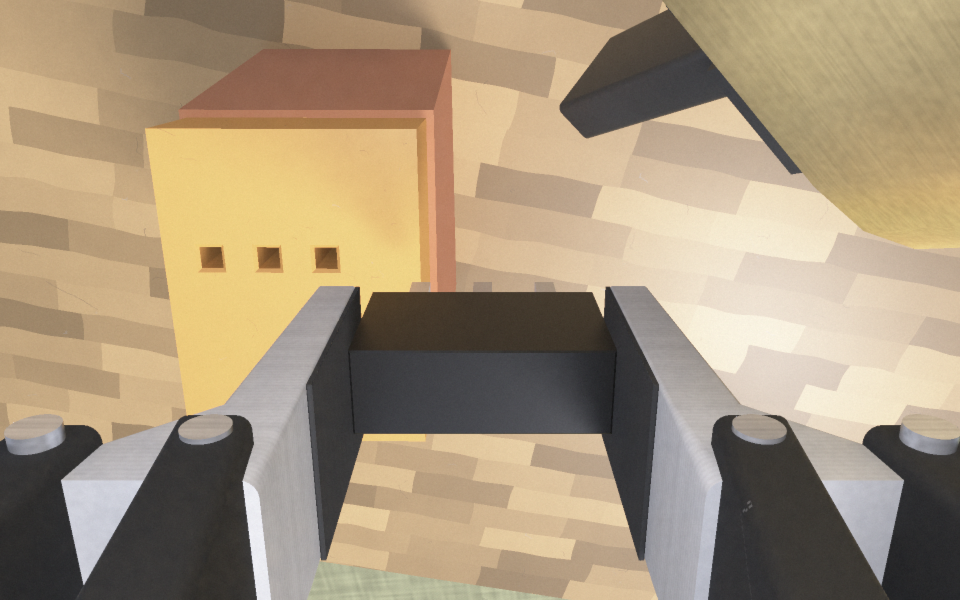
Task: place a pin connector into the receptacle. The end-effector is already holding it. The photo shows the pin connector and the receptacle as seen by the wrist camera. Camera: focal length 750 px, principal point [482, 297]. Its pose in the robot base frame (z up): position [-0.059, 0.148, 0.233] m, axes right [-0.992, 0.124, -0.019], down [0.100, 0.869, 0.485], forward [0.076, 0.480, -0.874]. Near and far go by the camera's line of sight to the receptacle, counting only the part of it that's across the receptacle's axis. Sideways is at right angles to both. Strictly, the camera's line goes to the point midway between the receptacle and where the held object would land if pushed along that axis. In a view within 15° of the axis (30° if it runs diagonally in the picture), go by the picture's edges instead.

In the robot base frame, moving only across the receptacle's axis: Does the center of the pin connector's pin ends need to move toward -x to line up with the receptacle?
no
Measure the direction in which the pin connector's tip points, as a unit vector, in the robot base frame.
[0.04, 0.17, -0.99]
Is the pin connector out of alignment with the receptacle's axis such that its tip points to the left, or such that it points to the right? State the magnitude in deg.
left, 1 deg
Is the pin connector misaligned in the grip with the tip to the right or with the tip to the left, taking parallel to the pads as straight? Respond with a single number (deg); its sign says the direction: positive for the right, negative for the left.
0
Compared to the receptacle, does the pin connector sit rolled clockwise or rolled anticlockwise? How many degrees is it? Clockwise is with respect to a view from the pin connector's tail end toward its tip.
0 deg
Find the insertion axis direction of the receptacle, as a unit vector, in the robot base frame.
[0.02, 0.17, -0.99]
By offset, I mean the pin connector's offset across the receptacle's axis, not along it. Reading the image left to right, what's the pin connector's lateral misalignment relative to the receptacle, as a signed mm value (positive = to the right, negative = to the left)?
+41 mm
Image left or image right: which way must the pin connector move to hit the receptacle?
Image left
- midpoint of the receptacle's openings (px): [267, 258]
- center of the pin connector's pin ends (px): [482, 290]
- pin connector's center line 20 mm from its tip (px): [482, 328]
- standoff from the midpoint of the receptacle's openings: 0.9 cm
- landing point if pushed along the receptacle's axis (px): [483, 276]
